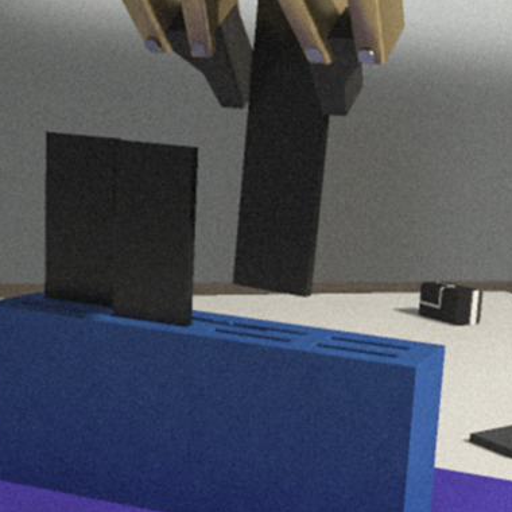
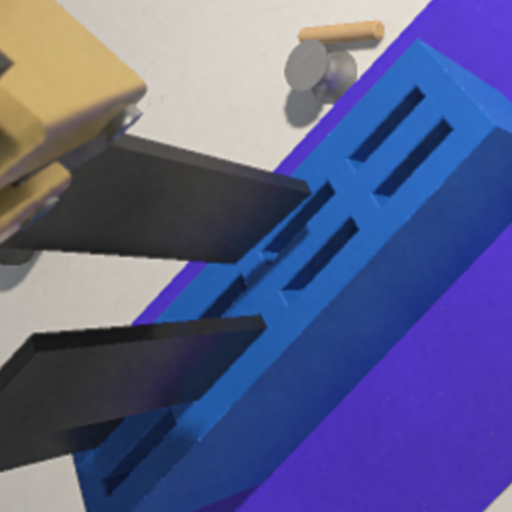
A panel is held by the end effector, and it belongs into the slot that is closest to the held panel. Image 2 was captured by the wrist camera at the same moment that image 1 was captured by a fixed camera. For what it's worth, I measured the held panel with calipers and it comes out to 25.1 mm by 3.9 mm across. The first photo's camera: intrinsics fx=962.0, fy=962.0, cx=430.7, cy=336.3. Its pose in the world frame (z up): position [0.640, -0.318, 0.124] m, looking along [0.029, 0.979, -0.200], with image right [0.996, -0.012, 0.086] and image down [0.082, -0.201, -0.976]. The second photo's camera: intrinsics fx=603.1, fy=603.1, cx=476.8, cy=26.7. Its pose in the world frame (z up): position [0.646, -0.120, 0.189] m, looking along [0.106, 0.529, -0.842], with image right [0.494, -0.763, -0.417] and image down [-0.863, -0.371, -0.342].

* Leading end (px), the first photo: x=271, y=290
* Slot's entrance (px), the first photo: x=267, y=328
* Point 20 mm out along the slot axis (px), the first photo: x=271, y=264
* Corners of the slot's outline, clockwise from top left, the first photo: x=227, y=323, x=233, y=321, x=308, y=332, x=303, y=334
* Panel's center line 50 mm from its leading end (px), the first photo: x=287, y=125
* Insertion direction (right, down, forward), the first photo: [-0.09, 0.98, 0.20]
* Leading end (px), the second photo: x=271, y=222
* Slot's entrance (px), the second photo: x=296, y=222
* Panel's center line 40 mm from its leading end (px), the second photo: x=116, y=197
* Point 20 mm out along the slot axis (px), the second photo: x=237, y=216
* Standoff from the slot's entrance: 12.6 mm
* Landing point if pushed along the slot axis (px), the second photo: x=306, y=226
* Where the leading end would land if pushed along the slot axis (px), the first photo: x=269, y=330

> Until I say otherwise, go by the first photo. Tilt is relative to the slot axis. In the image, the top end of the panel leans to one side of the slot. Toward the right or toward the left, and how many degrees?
Toward the right, 2°

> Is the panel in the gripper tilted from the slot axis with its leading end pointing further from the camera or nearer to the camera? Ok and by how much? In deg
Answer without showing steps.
0°

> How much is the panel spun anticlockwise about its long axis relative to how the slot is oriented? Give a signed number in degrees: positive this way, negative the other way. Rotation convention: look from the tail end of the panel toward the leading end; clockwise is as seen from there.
-4

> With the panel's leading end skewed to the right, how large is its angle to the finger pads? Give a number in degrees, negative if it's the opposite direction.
-2

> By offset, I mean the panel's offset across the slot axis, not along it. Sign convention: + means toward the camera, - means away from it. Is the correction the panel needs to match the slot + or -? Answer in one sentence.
The correction is -.

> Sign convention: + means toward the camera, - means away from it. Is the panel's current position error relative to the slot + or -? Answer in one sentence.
The error is +.
